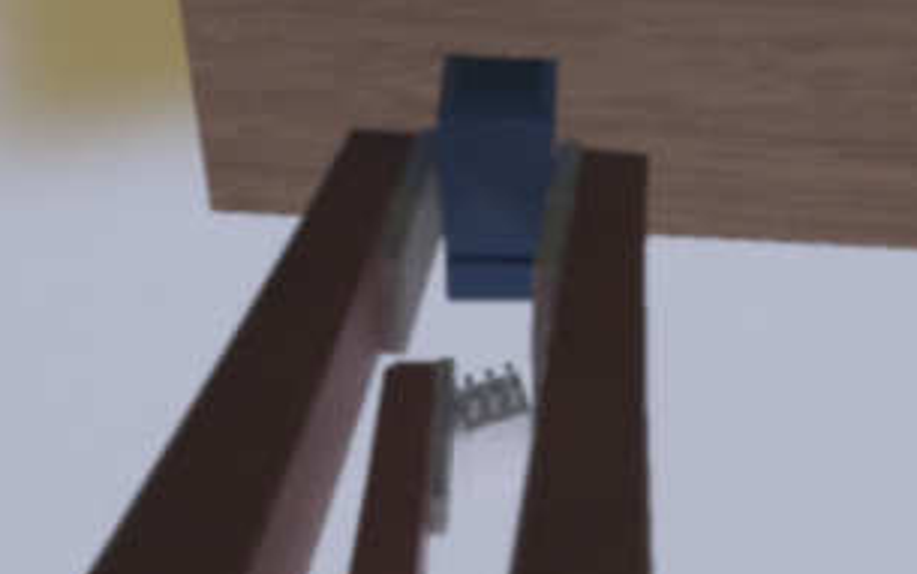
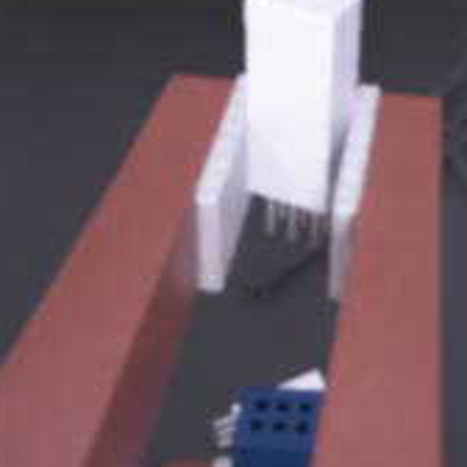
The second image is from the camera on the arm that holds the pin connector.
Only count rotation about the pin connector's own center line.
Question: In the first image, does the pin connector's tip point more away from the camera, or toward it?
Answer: Toward
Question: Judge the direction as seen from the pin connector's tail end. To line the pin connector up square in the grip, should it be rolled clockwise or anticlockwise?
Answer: Anticlockwise
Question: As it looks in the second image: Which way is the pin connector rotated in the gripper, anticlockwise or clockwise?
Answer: Clockwise
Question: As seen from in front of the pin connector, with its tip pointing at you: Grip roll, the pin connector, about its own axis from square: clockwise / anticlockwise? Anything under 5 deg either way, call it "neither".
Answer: Anticlockwise
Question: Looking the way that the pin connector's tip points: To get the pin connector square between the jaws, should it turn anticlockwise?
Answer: Yes
